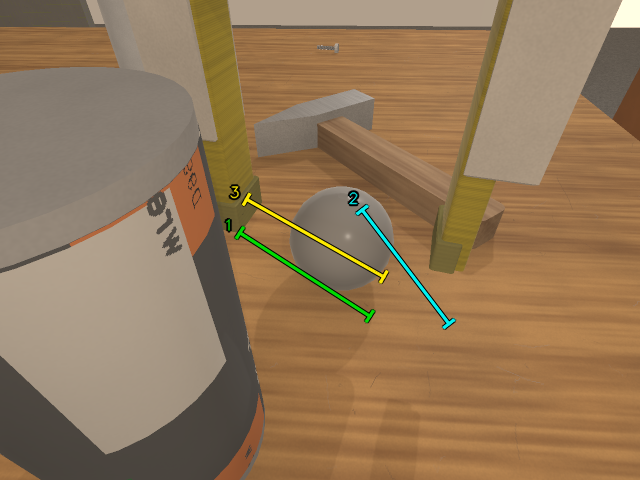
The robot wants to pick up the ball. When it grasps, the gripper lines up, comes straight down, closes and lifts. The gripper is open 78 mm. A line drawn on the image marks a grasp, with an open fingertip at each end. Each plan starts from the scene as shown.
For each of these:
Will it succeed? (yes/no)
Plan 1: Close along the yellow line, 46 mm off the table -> no
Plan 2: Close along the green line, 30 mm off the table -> no
